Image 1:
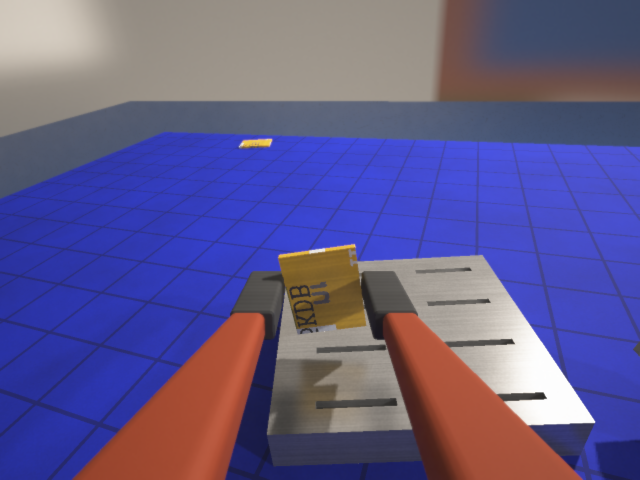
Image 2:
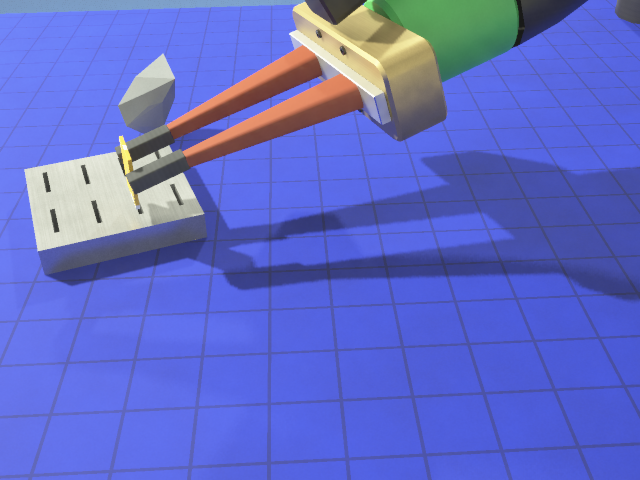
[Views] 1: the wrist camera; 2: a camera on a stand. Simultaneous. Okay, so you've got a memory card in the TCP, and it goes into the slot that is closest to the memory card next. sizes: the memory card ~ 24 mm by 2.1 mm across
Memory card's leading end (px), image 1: [331, 328]
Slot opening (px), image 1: [351, 348]
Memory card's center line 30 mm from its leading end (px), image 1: [317, 256]
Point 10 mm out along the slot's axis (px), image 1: [350, 327]
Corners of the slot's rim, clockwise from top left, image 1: [316, 347], [385, 344], [386, 350], [316, 353]
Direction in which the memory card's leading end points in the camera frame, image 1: [0.16, 0.86, 0.49]
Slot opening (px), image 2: [137, 202]
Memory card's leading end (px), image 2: [133, 196]
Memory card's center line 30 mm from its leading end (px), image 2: [125, 150]
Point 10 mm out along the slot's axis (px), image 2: [134, 187]
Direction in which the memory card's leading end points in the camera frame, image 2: [-0.02, 0.76, 0.65]
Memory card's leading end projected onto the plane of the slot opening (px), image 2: [136, 209]
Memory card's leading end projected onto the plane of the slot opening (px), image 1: [332, 345]
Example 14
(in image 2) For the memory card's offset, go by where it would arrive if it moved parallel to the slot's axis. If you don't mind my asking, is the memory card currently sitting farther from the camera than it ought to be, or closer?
closer
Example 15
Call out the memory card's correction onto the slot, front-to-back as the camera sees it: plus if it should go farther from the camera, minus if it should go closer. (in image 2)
+6.6 mm
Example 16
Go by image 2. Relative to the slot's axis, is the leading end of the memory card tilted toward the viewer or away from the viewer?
Away
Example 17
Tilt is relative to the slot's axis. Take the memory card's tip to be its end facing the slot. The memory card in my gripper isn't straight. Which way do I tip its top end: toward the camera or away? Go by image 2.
Away from the camera.
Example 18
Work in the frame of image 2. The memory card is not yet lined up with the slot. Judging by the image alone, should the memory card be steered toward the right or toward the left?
Toward the right
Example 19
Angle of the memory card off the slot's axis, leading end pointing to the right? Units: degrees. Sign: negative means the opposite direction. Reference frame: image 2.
0
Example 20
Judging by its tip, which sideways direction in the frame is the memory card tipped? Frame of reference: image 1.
Right
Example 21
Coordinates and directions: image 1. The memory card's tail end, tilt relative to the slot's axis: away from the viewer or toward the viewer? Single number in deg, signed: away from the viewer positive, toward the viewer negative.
0
